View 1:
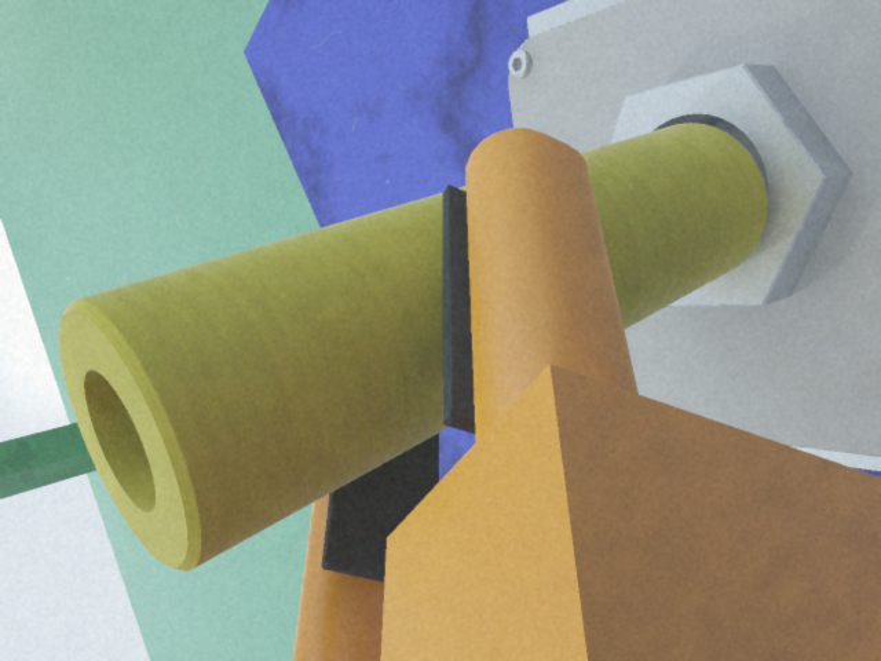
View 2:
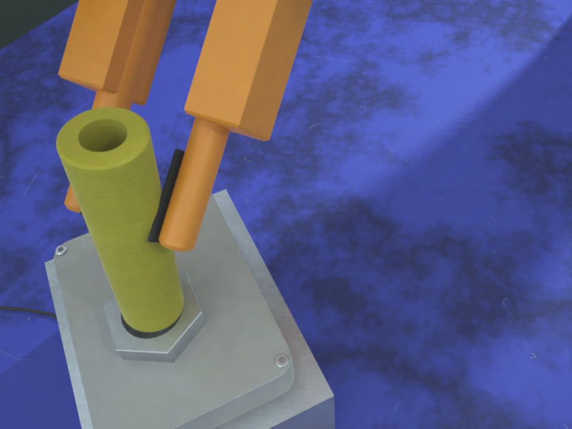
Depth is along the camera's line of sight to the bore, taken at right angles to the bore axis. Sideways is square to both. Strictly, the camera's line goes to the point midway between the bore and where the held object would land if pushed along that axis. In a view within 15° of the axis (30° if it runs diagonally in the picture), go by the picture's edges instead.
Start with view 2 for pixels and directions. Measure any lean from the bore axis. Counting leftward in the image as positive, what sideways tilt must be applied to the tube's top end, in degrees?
7°
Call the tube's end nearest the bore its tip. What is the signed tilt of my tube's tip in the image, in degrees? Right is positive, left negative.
-7°
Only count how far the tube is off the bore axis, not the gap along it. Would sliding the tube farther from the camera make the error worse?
Yes
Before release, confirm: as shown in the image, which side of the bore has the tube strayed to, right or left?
Right
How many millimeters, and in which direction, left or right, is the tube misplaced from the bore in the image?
1 mm, right
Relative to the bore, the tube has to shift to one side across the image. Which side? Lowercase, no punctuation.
left
